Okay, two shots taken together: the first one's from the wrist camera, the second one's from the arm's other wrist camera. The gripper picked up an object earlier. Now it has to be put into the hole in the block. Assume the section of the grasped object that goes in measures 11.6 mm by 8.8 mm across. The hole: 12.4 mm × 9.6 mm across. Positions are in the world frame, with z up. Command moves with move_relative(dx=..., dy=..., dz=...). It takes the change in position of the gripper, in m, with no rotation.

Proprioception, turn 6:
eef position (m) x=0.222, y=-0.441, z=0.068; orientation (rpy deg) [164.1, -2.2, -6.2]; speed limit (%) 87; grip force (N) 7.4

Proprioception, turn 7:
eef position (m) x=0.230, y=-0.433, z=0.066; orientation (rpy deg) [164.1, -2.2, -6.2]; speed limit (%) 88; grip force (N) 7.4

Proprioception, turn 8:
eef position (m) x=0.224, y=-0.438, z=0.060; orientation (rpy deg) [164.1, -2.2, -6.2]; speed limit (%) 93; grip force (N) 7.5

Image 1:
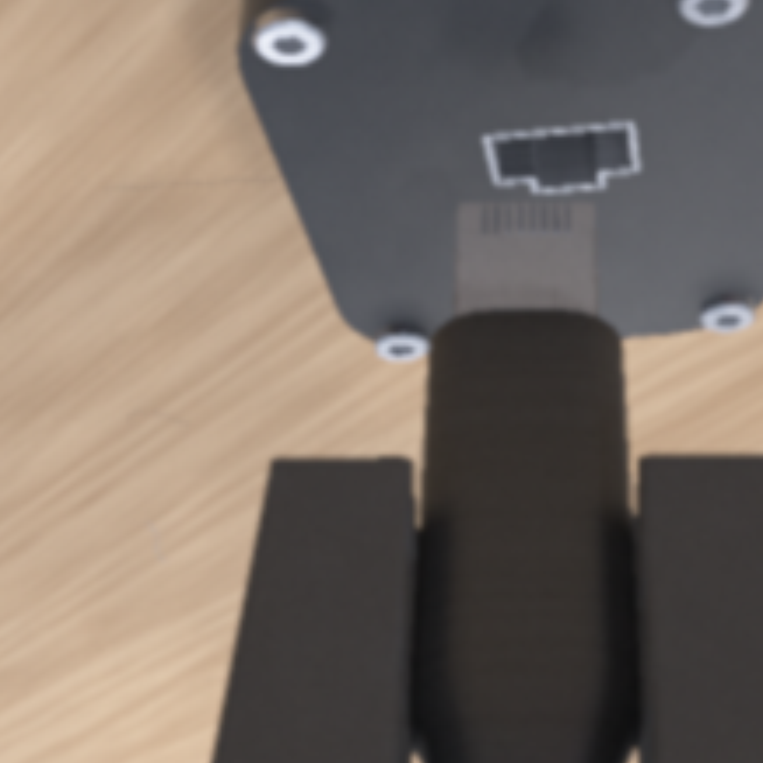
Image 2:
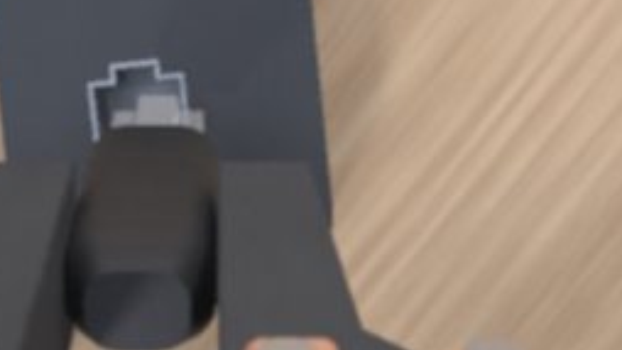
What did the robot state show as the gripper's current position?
x=0.224, y=-0.438, z=0.060

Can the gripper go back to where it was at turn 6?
move_relative(dx=-0.002, dy=-0.003, dz=0.008)

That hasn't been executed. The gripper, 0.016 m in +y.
move_relative(dx=0.000, dy=0.016, dz=0.000)

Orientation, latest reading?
[164.1, -2.2, -6.2]
